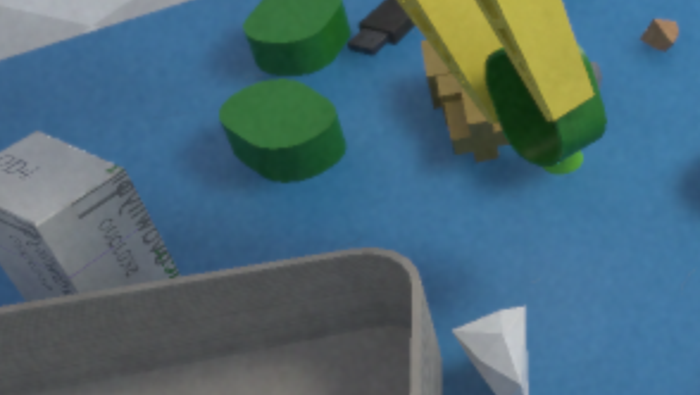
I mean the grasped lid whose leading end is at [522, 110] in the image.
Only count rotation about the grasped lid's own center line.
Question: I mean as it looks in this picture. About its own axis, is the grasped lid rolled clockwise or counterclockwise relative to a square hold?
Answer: Clockwise
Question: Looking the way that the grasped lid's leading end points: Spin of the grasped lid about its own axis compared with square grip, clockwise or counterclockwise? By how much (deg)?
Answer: Counterclockwise, 9°
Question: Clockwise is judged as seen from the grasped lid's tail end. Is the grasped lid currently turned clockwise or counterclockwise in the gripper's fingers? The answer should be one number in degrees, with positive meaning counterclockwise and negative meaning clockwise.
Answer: 9
